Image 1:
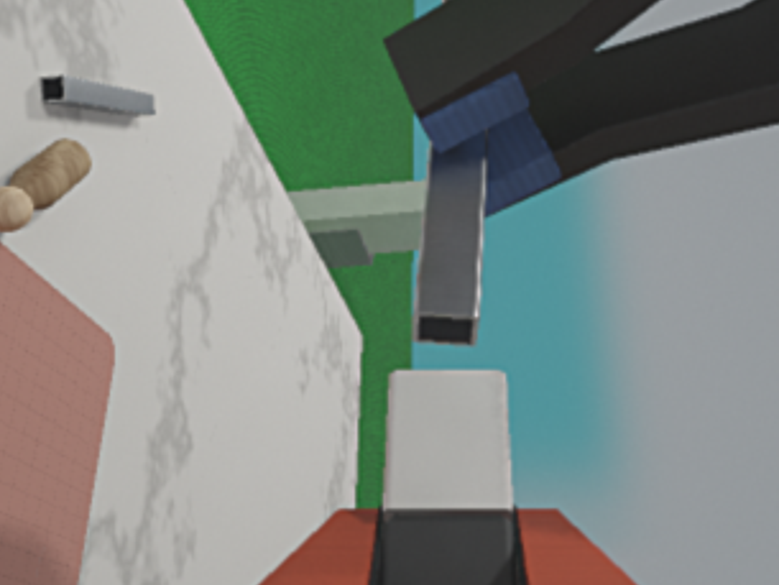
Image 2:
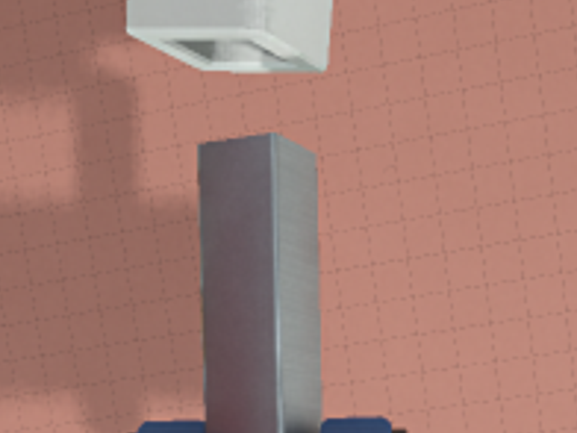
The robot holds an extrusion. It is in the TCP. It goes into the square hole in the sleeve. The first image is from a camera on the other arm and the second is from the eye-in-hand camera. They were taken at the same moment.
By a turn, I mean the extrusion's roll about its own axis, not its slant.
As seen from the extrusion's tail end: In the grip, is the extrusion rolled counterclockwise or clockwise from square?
counterclockwise

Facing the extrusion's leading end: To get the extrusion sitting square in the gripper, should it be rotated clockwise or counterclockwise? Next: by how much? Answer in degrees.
counterclockwise, 23 degrees

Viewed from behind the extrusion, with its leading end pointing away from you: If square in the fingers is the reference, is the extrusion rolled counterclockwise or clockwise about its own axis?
counterclockwise
